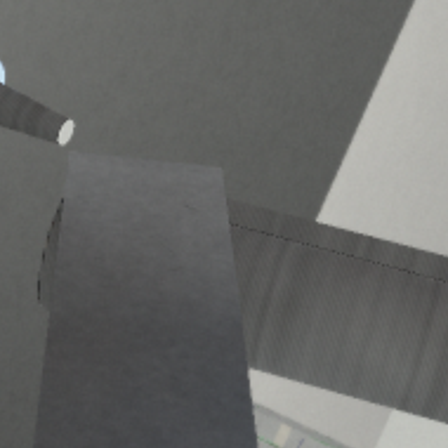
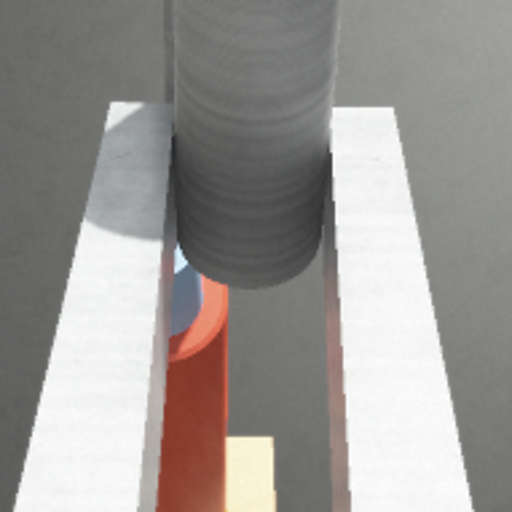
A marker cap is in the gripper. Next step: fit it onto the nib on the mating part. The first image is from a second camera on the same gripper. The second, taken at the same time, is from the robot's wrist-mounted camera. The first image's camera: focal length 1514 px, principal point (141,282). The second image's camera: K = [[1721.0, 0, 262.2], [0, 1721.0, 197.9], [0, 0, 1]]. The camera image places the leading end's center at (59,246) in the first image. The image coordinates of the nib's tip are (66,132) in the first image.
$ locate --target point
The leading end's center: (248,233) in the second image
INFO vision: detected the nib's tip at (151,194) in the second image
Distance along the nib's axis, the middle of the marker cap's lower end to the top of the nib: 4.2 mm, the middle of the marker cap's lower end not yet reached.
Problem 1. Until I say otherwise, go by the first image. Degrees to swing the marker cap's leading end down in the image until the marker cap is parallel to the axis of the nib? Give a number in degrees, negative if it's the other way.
-8
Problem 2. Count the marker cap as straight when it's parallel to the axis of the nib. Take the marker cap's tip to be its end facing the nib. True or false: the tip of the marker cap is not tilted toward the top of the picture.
True
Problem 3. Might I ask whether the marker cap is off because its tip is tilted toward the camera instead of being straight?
Yes
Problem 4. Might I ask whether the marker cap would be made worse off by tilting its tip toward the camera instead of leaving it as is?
Yes
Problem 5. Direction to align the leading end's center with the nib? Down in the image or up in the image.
Up
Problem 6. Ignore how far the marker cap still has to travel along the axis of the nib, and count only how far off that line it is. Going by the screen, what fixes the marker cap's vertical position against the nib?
Bring it higher
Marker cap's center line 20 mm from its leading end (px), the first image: (244,297)
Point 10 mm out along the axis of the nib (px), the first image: (146,166)
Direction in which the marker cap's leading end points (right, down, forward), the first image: [-0.95, -0.26, 0.16]
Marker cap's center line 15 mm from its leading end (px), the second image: (252,126)
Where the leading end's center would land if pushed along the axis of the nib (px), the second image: (248,250)
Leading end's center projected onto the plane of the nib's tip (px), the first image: (26,231)
